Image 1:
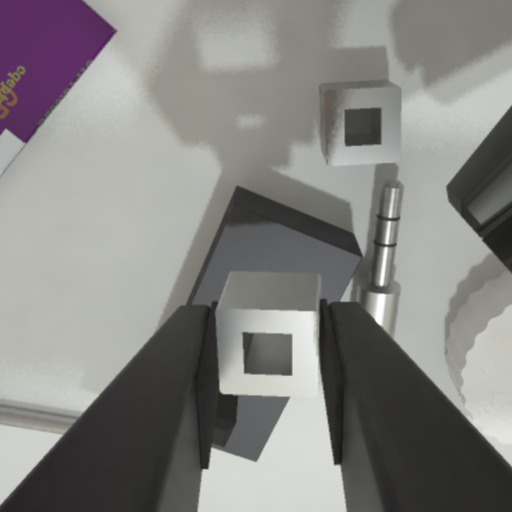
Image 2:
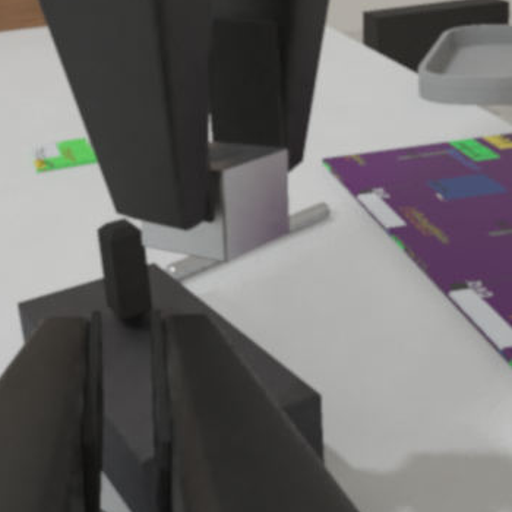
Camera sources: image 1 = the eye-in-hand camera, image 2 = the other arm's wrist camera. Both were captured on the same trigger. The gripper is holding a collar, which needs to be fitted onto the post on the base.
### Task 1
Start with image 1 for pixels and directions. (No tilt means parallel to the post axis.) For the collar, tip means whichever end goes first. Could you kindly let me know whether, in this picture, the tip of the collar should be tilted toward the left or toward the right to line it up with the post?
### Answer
The tip should be tilted toward the left.

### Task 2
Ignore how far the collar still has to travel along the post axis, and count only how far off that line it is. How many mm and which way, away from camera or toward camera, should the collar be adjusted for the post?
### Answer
39.0 mm away from the camera.

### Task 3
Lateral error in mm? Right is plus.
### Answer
11.5 mm

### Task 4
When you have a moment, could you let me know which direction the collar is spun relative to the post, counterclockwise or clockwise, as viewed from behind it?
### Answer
Counterclockwise

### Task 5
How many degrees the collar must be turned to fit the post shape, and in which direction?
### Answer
24° clockwise

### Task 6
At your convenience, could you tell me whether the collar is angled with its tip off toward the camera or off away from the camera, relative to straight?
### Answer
Toward

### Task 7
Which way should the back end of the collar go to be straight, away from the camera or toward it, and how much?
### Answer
Toward the camera, 3 degrees.
